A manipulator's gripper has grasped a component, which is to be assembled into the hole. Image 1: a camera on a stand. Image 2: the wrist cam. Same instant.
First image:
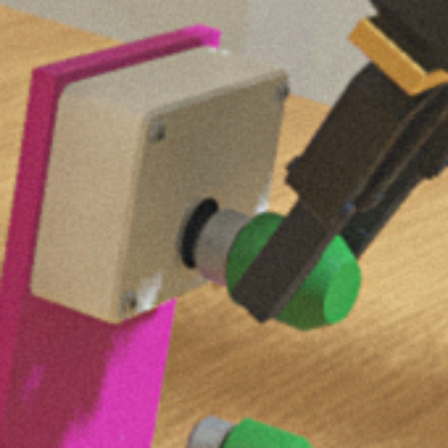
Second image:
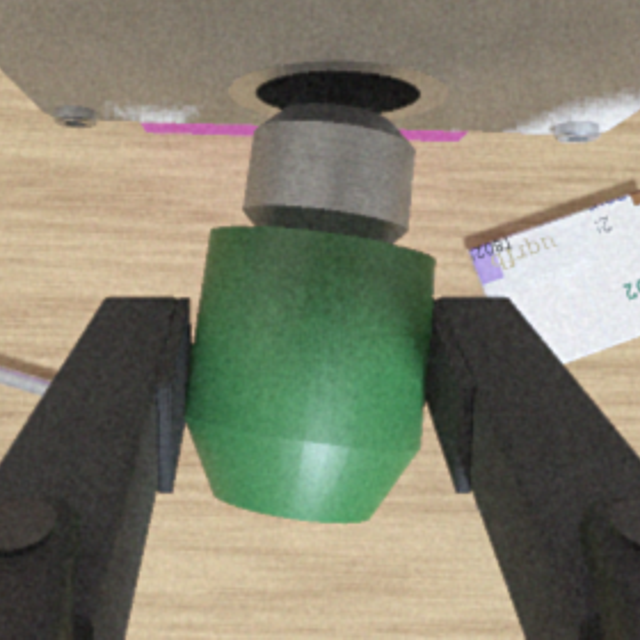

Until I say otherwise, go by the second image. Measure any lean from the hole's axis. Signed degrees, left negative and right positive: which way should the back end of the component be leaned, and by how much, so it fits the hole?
+6°
